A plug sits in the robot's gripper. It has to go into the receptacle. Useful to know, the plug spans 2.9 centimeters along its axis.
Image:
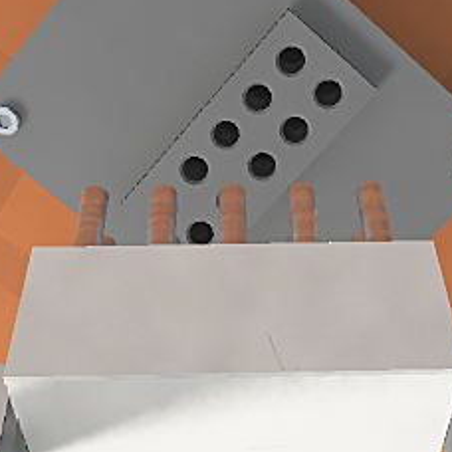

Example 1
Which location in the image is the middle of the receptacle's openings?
(244, 150)

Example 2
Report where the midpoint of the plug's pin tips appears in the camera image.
(232, 218)

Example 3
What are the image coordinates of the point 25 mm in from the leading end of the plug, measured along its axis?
(235, 393)

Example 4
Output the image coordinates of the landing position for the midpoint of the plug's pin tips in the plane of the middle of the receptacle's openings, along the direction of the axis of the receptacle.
(248, 146)

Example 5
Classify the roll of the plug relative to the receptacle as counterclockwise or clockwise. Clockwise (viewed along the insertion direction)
Clockwise

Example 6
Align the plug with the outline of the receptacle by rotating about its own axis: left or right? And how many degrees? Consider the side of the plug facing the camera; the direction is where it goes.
Left, 49°

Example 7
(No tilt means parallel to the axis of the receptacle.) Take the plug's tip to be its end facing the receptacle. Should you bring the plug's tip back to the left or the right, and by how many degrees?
The right, 4°

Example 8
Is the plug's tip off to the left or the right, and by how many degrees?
The left, 4°

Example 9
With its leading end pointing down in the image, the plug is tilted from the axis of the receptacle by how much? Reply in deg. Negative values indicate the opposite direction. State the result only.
-26

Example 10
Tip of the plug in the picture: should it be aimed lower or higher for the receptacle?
lower
